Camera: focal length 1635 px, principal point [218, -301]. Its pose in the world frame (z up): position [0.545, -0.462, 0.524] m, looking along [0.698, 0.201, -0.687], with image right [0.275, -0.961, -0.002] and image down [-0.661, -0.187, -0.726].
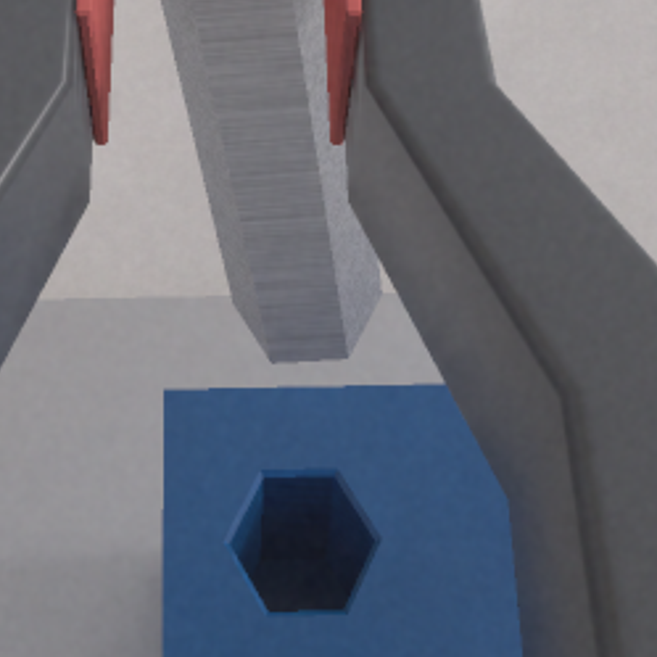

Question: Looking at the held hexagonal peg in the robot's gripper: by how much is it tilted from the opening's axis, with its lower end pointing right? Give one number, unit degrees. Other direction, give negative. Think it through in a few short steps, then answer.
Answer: Lower end at [308, 303]
30 mm back along its center line: [272, 106]
If it were straight, that would be at [322, 118]
The difference has a component of 50.4 px left
At about 13.03 px/mm, that's 50.4 / 13.03 = 3.9 mm
Its tail end leans asin(3.9 / 30) = 7° that way, so its lower end points right
Final answer: 7
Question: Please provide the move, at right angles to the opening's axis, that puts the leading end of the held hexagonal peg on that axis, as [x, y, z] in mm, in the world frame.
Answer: [-7.0, -2.4, 0.0]
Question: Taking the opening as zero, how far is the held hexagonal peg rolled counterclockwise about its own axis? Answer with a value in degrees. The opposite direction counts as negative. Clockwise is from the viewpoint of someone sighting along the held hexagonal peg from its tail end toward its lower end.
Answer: -1
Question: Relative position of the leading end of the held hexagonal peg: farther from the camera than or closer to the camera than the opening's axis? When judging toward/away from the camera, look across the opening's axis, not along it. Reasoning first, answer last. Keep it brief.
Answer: Lower end at [308, 303], opening at [302, 540]
Gap along the axis ≈ 35.4 mm
Pushed straight in, it lands at [296, 464]
Its miss has a component of 74.4 px farther from the camera
Scale that way ≈ 10.15 px/mm
Offset = 74.4 / 10.15 = 7.3 mm
Final answer: farther
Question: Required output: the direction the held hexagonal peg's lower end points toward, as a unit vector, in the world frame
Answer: [-0.01, -0.13, -0.99]
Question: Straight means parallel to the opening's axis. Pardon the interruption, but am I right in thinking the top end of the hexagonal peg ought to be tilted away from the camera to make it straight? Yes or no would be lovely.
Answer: No
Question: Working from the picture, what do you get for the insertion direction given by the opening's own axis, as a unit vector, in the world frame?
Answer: [0.00, 0.00, -1.00]
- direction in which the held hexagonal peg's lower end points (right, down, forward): [0.13, 0.75, 0.65]
